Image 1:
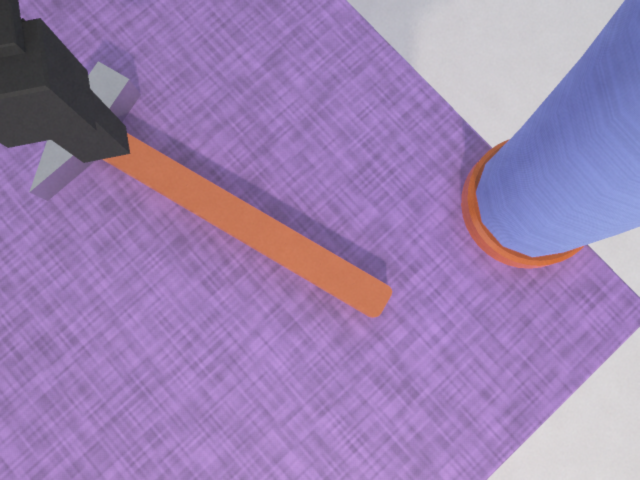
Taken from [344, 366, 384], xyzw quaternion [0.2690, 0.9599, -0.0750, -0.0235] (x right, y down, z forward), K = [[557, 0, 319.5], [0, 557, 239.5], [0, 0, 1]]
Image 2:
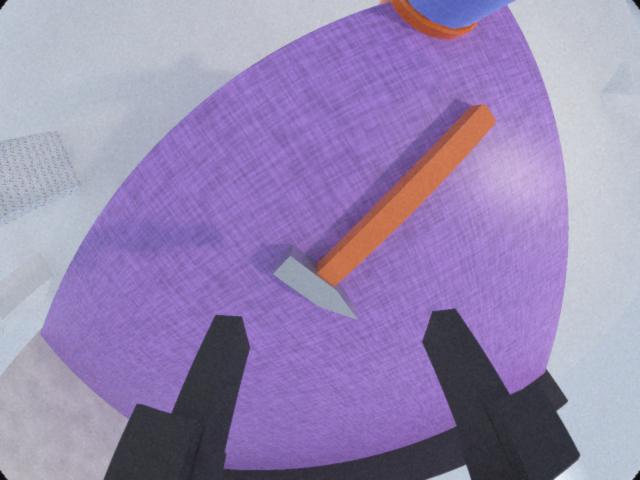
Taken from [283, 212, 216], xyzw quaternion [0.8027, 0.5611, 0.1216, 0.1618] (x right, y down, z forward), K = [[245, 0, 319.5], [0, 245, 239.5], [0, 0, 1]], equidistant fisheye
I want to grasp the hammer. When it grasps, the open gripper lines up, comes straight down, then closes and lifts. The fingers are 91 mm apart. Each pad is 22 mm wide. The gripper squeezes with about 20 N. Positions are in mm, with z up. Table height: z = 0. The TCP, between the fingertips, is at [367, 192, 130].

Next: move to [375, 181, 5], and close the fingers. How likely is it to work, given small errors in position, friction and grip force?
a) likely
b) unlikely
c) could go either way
b
